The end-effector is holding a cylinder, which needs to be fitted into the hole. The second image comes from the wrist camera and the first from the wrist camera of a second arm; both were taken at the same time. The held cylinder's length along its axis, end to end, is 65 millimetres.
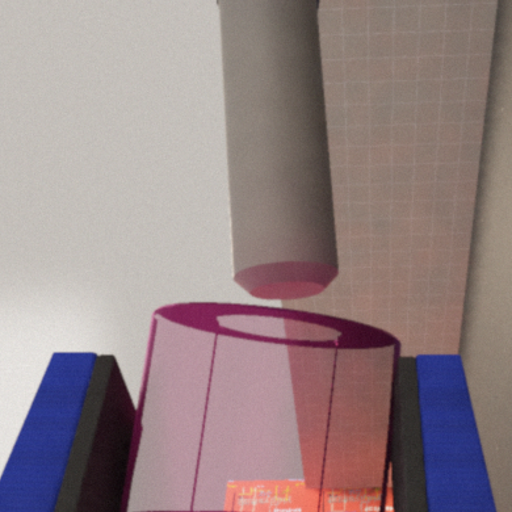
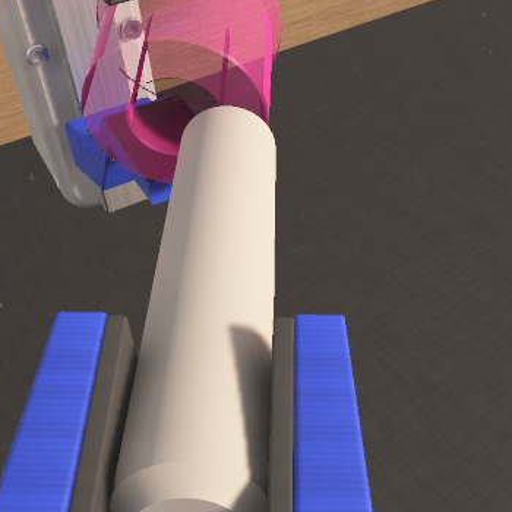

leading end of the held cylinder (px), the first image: [287, 291]
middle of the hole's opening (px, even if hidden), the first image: [278, 328]
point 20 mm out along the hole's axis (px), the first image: [299, 165]
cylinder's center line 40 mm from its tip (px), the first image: [268, 13]
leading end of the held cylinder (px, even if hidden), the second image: [229, 142]
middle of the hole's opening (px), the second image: [175, 118]
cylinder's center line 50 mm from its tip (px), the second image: [202, 399]
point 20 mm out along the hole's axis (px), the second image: [160, 213]
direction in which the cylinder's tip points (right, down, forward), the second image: [-0.01, -0.63, 0.77]
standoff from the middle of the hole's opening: 6 mm
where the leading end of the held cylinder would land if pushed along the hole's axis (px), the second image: [231, 114]
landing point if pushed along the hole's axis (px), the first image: [281, 339]

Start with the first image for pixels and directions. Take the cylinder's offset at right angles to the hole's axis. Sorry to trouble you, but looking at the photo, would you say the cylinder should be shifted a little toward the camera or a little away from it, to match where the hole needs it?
toward

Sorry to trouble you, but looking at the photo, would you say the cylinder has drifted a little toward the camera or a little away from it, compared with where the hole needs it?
away

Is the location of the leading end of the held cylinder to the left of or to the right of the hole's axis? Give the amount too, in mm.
0 mm

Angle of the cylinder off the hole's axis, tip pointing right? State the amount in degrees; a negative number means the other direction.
11

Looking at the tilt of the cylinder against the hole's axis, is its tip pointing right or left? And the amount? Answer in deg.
right, 11°

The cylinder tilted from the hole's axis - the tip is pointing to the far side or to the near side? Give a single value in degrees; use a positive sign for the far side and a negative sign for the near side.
-3

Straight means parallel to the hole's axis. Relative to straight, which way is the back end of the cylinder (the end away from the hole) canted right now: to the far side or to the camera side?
Far side

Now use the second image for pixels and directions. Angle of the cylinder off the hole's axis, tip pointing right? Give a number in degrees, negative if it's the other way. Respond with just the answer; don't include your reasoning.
1
